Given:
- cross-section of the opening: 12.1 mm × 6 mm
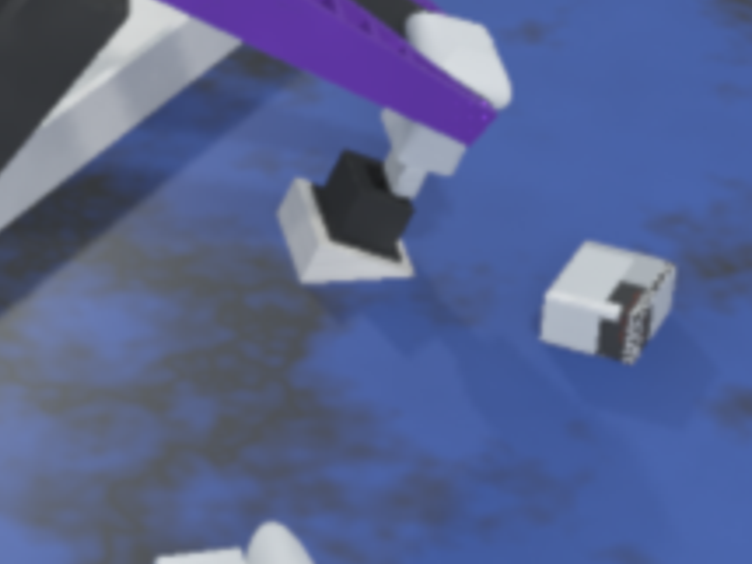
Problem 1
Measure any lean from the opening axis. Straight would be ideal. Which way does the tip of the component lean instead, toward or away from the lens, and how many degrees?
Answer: Away from the lens, 6°
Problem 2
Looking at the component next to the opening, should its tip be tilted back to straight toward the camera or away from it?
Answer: Its tip should be tilted back toward the camera.
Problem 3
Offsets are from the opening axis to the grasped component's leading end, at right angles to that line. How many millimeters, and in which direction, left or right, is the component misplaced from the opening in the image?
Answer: 4.2 mm, right
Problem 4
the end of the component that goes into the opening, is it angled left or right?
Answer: right
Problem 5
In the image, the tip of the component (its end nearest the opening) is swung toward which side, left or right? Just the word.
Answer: right
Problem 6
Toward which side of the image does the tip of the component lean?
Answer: Right
